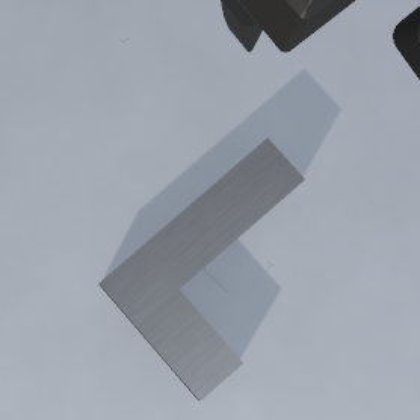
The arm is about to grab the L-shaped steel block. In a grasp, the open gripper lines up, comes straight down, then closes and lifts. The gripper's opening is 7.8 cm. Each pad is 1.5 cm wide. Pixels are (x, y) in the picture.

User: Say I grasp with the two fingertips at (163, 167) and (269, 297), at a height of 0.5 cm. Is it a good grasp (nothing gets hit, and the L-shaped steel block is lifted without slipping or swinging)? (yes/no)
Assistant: yes
